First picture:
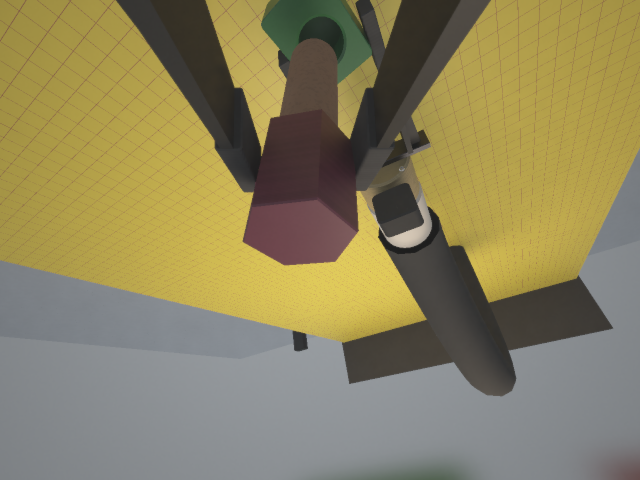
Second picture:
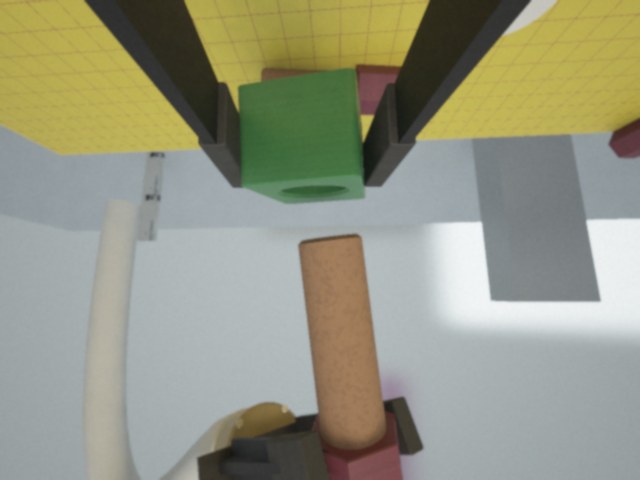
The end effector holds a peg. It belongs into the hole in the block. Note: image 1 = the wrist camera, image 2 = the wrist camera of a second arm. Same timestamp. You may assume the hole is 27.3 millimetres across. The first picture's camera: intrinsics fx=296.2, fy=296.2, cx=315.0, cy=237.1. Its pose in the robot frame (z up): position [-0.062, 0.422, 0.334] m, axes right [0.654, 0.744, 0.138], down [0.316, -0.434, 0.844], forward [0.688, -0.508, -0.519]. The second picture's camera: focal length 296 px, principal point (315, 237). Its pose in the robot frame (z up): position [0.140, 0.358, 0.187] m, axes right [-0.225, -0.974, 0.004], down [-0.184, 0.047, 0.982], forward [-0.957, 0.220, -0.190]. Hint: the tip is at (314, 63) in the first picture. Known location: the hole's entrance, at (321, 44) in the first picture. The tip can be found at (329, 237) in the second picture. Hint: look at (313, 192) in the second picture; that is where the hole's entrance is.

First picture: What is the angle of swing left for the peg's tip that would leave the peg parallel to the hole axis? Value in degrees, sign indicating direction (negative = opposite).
3
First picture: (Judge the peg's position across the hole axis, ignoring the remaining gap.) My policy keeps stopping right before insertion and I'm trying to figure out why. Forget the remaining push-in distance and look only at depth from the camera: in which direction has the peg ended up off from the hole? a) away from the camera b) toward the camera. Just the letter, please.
a
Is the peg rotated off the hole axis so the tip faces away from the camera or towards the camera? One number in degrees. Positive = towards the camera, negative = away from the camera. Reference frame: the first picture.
3
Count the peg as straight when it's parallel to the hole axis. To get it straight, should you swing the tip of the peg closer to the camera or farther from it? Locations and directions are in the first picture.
farther
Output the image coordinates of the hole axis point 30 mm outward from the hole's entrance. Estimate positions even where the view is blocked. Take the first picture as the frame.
(322, 65)
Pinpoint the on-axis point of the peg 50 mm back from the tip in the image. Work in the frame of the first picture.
(309, 113)
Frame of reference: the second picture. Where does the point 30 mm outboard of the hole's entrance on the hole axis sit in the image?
(316, 264)
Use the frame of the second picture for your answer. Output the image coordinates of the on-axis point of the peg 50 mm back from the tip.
(344, 359)
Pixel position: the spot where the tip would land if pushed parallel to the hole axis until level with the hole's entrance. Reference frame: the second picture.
(327, 191)
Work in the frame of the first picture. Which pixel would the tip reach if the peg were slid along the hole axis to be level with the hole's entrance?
(313, 51)
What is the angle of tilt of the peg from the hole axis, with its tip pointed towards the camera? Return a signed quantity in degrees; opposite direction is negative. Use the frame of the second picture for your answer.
-1
